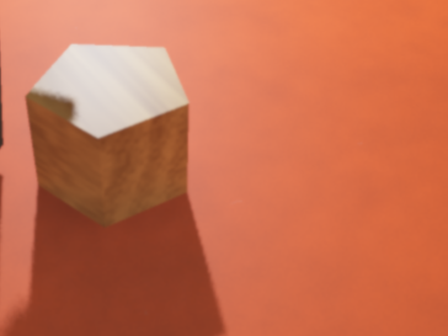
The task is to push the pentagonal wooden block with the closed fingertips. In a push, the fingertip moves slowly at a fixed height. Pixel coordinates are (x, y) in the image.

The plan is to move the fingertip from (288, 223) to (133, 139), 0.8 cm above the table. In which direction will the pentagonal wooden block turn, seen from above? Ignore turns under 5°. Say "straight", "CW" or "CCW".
CCW
